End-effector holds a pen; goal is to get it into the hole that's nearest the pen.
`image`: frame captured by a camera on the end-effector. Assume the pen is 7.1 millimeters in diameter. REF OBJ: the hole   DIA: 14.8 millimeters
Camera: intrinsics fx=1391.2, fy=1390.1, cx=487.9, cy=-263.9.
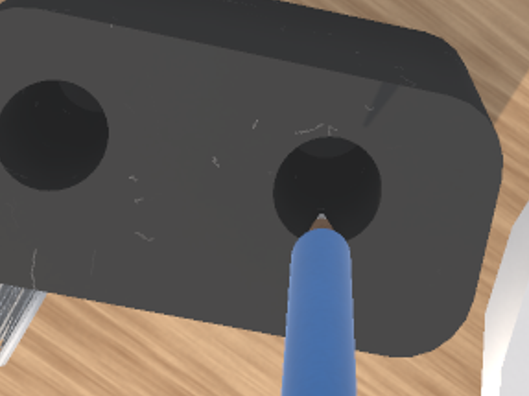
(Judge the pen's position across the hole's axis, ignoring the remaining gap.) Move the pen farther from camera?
No
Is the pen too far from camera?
Yes
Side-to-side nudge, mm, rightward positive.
0.8 mm
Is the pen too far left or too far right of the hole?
left
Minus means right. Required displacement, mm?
-0.8 mm
